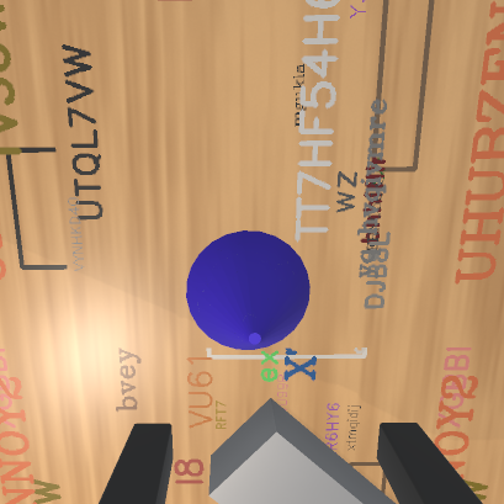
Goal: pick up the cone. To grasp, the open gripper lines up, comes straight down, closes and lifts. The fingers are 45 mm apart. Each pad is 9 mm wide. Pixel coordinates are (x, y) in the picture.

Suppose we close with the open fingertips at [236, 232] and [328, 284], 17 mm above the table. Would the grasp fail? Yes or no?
Yes
